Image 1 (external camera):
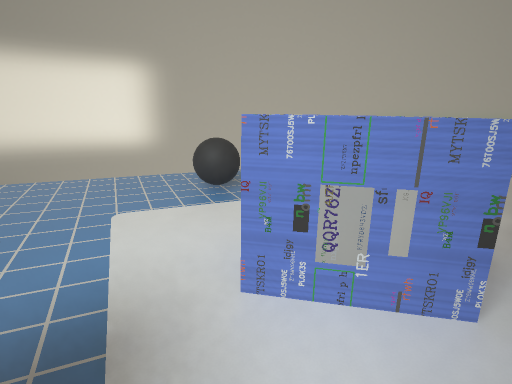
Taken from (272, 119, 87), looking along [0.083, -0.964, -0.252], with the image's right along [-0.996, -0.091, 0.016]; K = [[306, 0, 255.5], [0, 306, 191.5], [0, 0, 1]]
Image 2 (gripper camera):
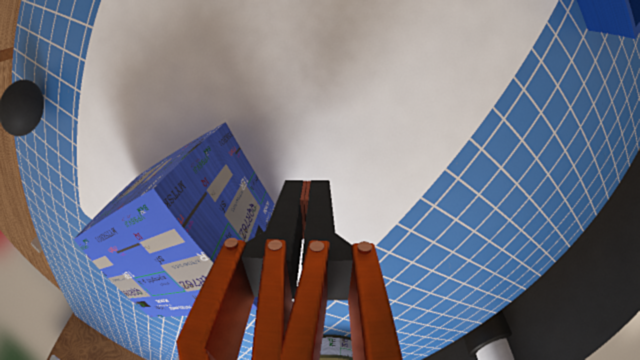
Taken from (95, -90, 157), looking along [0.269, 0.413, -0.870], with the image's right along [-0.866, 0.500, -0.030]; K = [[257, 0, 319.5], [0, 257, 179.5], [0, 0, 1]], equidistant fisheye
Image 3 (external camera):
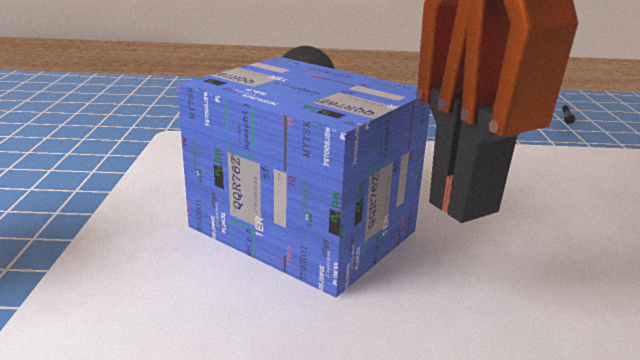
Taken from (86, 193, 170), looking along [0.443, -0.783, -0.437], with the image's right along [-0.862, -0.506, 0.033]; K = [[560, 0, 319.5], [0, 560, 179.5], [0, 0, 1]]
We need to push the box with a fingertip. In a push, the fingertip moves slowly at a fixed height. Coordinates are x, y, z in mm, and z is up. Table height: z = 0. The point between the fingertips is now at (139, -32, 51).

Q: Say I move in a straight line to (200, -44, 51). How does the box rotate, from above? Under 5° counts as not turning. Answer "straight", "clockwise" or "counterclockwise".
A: straight

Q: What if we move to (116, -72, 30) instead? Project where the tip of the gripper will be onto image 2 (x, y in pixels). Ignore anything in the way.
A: (309, 99)

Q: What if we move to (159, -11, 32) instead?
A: (299, 220)
